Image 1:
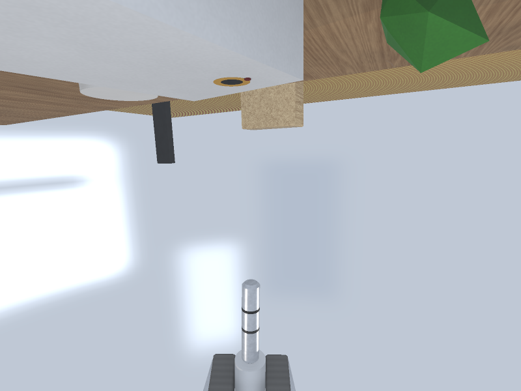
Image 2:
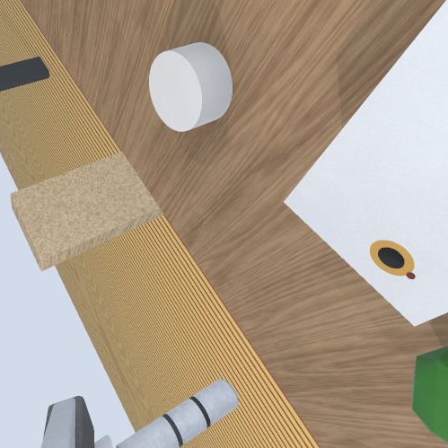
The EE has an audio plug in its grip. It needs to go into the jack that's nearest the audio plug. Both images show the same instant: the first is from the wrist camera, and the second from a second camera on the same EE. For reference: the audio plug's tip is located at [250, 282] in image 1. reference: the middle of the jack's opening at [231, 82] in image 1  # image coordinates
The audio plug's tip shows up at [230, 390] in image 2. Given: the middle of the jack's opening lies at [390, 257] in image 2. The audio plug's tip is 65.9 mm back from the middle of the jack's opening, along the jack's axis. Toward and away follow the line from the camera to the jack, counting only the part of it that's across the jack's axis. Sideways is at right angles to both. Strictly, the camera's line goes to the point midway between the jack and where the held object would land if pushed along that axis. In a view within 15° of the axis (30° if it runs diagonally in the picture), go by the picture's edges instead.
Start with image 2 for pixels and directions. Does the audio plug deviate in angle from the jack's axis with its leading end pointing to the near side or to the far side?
Far side

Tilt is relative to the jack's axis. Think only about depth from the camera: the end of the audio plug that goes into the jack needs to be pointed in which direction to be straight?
Toward the camera
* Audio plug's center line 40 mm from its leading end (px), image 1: [250, 382]
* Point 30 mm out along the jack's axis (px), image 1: [236, 179]
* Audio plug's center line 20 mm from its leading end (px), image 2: [160, 438]
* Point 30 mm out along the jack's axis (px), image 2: [323, 304]
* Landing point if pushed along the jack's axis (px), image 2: [398, 269]
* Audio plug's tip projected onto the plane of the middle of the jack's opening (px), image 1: [243, 81]
